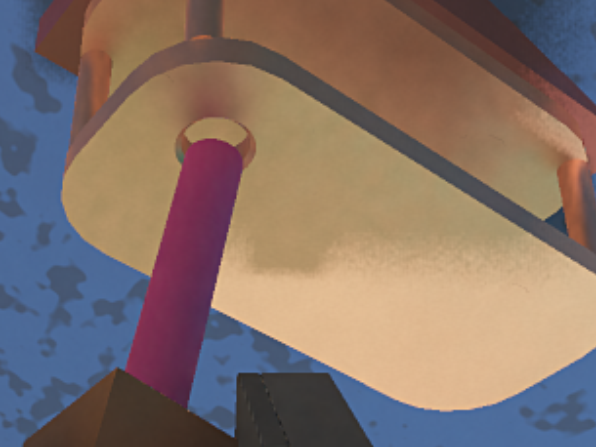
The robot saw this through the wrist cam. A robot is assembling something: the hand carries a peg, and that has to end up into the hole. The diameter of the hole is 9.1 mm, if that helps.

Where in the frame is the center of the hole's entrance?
(215, 148)

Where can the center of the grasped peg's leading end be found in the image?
(214, 159)

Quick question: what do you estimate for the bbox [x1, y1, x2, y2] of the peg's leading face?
[189, 139, 239, 179]

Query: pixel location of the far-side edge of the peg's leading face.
(213, 179)

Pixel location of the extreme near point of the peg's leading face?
(215, 139)

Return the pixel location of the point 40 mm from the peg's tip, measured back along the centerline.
(154, 394)

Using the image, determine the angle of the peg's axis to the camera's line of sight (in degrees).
41°

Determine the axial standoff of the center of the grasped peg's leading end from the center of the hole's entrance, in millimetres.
1.6 mm

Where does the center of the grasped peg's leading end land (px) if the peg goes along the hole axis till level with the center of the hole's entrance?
(214, 151)

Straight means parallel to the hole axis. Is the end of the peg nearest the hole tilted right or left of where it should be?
right

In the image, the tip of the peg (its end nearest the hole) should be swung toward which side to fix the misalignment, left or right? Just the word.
left

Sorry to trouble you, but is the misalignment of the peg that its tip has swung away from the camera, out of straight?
Yes

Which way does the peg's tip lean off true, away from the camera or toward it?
Away

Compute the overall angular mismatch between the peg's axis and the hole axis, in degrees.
9°
